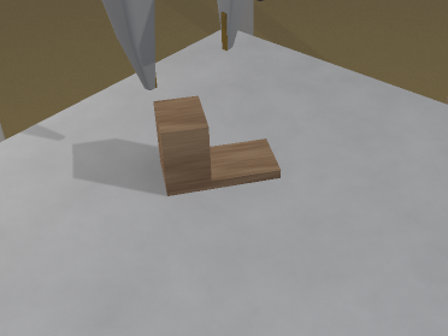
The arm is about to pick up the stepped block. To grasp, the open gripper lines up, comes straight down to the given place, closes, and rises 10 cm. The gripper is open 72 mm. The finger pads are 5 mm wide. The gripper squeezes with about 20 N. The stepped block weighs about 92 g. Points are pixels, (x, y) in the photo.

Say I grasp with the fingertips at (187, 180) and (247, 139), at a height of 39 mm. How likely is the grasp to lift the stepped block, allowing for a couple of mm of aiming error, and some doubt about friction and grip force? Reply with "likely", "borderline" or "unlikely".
unlikely
